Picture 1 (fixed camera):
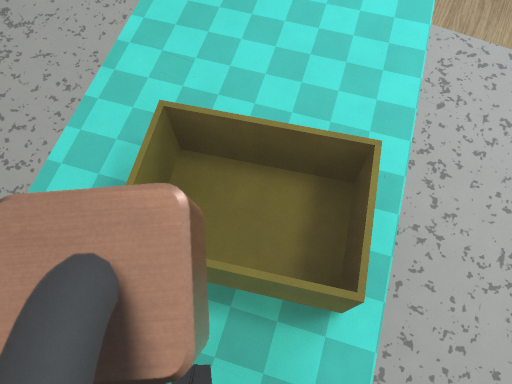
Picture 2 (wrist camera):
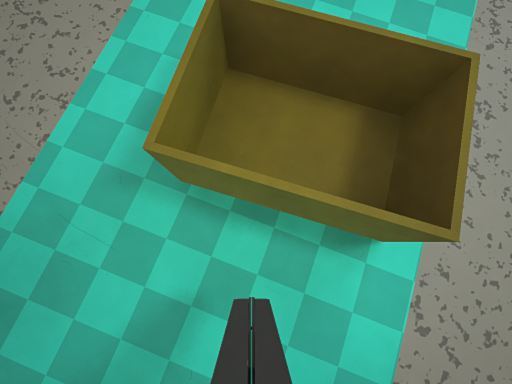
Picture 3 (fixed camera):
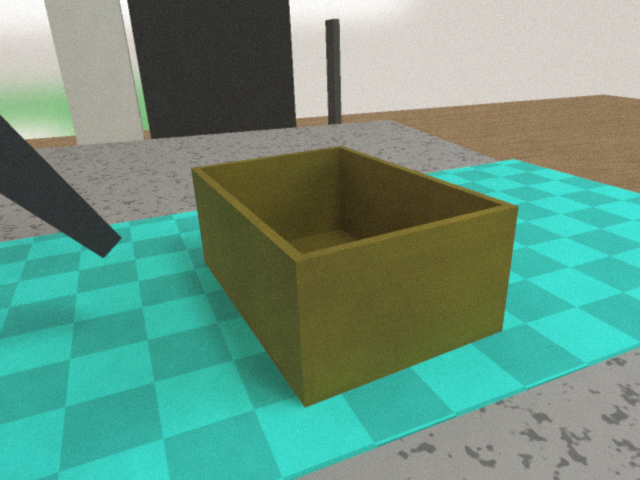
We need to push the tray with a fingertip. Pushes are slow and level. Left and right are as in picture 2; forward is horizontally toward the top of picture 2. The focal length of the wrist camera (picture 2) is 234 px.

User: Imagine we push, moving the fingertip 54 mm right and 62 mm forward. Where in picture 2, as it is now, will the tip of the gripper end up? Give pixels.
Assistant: (363, 166)

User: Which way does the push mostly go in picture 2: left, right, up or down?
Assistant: up

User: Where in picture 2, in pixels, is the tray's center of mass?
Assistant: (304, 132)

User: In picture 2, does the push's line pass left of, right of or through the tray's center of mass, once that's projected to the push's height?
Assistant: Right of it

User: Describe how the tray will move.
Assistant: It slides, and turns counterclockwise by about 20° (seen from above).

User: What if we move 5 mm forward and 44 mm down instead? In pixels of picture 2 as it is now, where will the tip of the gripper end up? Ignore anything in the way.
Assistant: (251, 278)

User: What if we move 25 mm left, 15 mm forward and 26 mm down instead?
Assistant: (205, 264)

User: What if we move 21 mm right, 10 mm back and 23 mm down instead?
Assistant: (292, 313)

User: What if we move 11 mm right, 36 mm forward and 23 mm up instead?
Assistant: (281, 213)
